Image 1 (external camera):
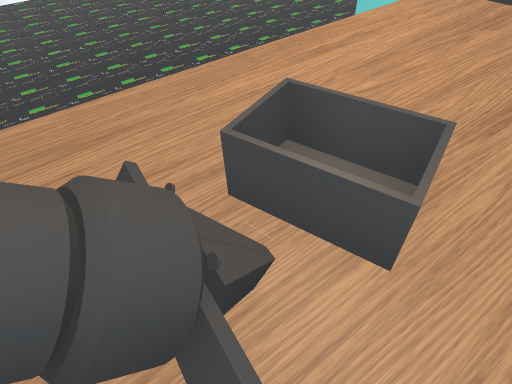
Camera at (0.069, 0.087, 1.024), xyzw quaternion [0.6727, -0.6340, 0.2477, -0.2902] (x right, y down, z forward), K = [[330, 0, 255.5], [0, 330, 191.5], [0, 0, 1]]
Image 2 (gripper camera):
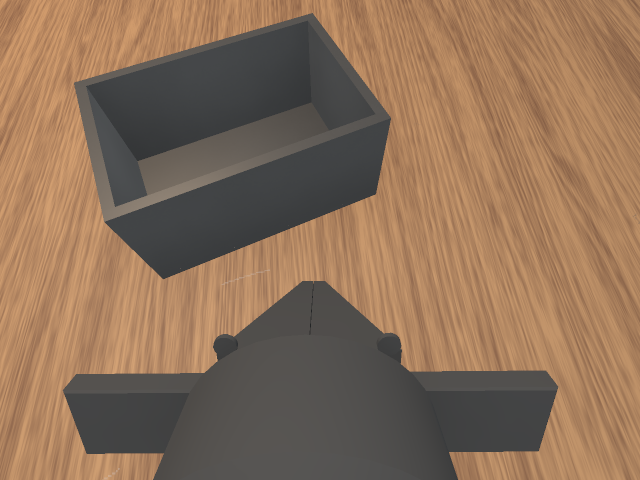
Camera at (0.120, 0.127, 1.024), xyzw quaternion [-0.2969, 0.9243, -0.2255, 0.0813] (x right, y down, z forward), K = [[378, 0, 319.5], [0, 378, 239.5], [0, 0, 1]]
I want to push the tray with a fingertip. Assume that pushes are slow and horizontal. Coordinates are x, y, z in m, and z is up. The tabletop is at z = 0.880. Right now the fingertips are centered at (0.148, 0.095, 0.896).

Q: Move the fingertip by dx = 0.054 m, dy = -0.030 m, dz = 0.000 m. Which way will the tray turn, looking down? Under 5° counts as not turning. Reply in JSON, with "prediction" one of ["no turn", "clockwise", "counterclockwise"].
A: {"prediction": "no turn"}
